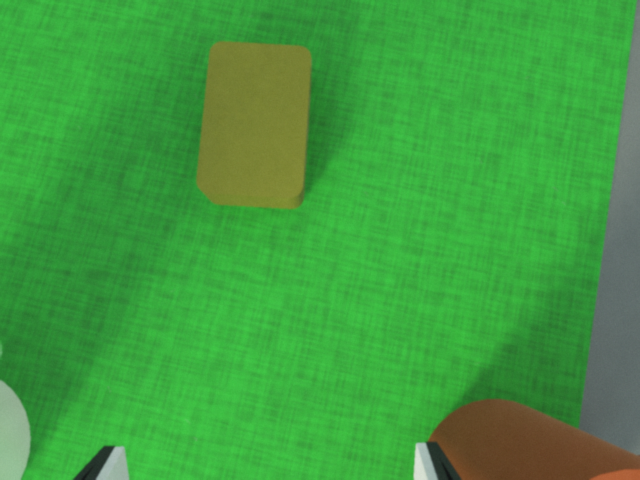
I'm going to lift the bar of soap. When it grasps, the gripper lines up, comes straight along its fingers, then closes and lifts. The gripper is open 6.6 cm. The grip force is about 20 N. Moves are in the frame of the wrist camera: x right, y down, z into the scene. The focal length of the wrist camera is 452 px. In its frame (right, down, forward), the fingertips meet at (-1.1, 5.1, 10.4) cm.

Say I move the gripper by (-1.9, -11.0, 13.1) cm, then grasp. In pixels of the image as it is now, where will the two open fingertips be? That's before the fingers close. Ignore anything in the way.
(197, 126) and (324, 126)

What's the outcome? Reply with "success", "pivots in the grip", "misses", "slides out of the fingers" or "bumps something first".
success
